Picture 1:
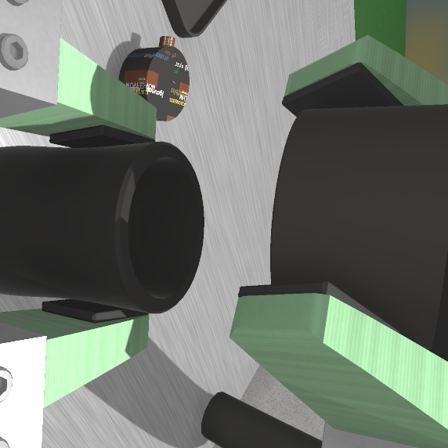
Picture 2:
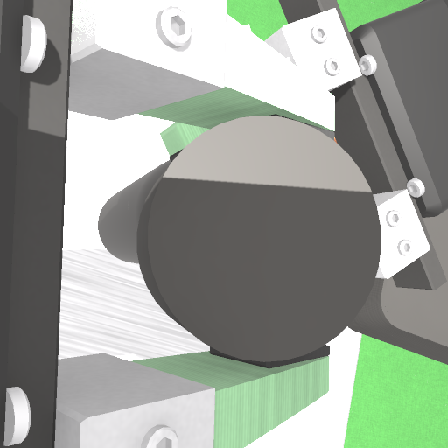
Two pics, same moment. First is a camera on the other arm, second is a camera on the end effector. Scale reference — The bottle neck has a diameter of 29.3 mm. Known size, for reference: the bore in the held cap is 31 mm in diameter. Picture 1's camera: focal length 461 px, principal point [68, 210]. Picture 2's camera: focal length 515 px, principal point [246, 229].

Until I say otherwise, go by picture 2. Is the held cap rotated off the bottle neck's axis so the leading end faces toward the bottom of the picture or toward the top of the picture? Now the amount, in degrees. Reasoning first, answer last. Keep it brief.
Leading end at [236, 241]
10 mm back along its center line: [253, 239]
If it were straight, that would be at [259, 241]
The difference has a component of 2.5 px toward the top of the picture
At about 6.42 px/mm, that's 2.5 / 6.42 = 0.4 mm
Its back end leans asin(0.4 / 10) = 2° that way, so its leading end points toward the bottom of the picture
Answer: 2 degrees down
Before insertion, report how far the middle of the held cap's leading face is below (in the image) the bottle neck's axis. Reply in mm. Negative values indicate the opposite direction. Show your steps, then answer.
Leading end at [236, 241], bottle neck at [249, 202]
Gap along the axis ≈ 17.1 mm
Pushed straight on, it lands at [206, 242]
Its miss has a component of 34.3 px toward the bottom of the picture
Scale that way ≈ 4.8 px/mm
Offset = 34.3 / 4.8 = 7.1 mm
Answer: 7.1
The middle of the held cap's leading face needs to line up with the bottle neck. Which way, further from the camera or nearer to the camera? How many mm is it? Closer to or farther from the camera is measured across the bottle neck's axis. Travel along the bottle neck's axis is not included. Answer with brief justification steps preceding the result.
Picture 2: leading end at [236, 241], bottle neck at [249, 202]
Picture 1: leading end at [297, 214], bottle neck at [167, 227]
Let g be the gap along the axis, d the offset away from picture 2's camera, and s the offset downward in picture 2
s ≈ 7.1 mm
In picture 2 it looks -3.5 mm out along the axis: 0.39 g + 0.92 d - 0.08 s = -3.5
In picture 1 it looks 20.9 mm out along the axis: 0.87 g - 0.46 d + 0.16 s = 20.9
Solving: g = 17.2 mm, d = -10.5 mm
Answer: 10.5 mm further
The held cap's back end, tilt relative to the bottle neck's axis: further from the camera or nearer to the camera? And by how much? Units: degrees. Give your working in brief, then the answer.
Leading end at [236, 241]
10 mm back along its center line: [253, 239]
If it were straight, that would be at [259, 241]
The difference has a component of 5.9 px nearer to the camera
At about 5.9 px/mm, that's 5.9 / 5.9 = 1.0 mm
Its back end leans asin(1.0 / 10) = 6° that way, so its leading end points further from the camera
Answer: 6 degrees nearer
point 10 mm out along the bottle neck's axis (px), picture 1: [224, 230]
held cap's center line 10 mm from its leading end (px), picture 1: [369, 220]
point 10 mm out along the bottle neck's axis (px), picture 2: [269, 198]
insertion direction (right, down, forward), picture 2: [-0.38, 0.03, 0.92]
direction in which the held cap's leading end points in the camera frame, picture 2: [-0.28, 0.06, 0.96]
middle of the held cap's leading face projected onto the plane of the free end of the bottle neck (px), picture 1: [201, 212]
